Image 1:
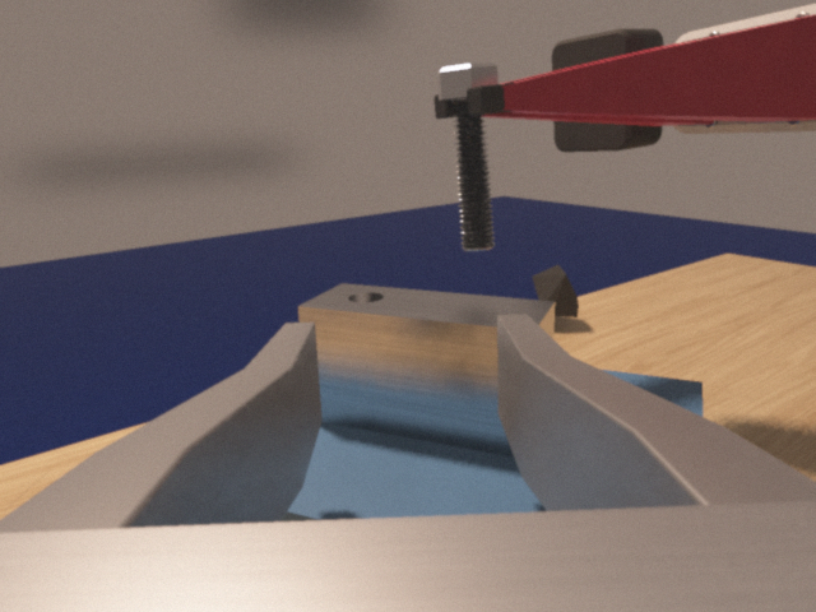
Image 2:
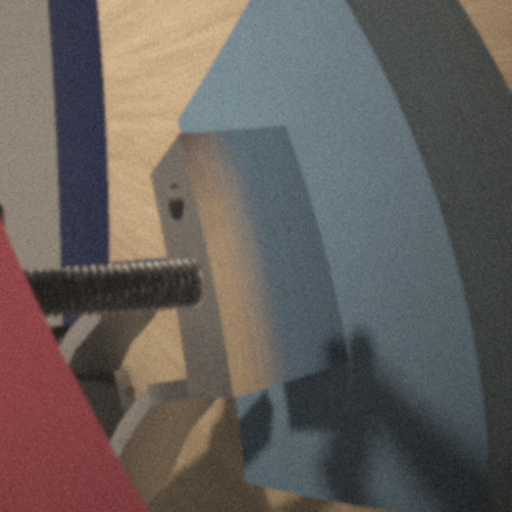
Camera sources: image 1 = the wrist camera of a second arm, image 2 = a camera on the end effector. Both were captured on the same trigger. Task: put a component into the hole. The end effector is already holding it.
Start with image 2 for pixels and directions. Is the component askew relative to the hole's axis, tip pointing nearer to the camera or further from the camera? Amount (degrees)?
Nearer, 1°

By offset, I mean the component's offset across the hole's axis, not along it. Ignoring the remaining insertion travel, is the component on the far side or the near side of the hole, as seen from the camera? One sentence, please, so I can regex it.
It is on the near side.

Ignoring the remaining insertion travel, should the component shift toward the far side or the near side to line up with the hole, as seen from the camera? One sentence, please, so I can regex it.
It should shift toward the far side.

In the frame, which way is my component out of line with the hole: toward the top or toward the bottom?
bottom

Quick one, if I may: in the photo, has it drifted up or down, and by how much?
Down, 18.7 mm

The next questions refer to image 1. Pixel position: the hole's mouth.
[366, 297]

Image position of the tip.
[478, 247]

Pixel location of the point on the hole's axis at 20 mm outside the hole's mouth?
[362, 227]

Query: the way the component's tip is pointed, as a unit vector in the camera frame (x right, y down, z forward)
[0.10, 0.96, 0.28]

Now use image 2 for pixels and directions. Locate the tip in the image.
[194, 283]

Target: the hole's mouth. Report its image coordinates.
[175, 202]

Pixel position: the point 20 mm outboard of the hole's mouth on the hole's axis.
[103, 210]

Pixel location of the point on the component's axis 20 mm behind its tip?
[97, 290]

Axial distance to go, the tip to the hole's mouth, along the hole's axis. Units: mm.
10.8 mm

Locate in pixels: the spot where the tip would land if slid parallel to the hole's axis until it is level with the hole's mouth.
[240, 274]

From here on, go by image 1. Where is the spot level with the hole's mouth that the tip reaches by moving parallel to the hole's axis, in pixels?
[478, 282]
